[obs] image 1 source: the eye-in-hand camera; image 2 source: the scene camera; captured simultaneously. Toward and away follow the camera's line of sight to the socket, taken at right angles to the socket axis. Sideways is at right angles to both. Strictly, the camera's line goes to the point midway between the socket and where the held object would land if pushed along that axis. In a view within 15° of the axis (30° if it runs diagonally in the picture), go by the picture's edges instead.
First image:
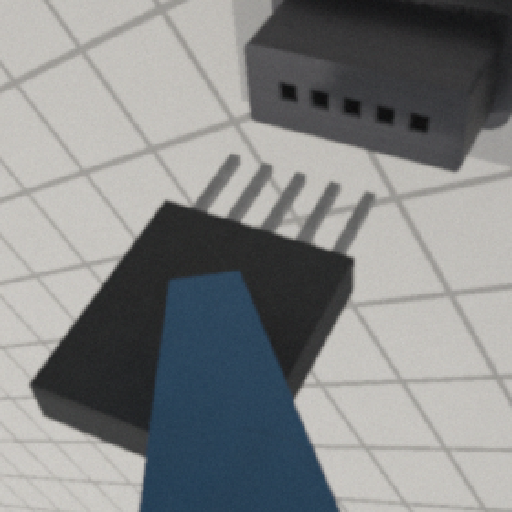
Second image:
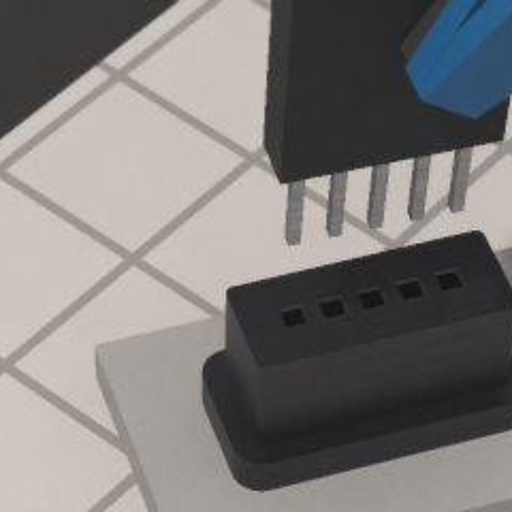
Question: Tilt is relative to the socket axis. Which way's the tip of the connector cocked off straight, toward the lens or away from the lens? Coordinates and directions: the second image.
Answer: Away
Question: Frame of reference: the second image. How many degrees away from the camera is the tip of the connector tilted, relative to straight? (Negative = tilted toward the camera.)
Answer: 2°
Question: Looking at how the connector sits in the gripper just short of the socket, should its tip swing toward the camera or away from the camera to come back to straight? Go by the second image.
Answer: Its tip should swing 2° toward the camera.
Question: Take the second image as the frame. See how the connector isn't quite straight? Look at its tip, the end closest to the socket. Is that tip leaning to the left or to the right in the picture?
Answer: Left
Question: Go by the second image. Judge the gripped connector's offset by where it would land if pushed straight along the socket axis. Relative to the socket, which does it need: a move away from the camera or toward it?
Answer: away
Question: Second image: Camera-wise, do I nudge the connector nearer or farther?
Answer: farther
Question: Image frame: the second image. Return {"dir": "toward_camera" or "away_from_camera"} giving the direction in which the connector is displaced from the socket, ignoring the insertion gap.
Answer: {"dir": "toward_camera"}
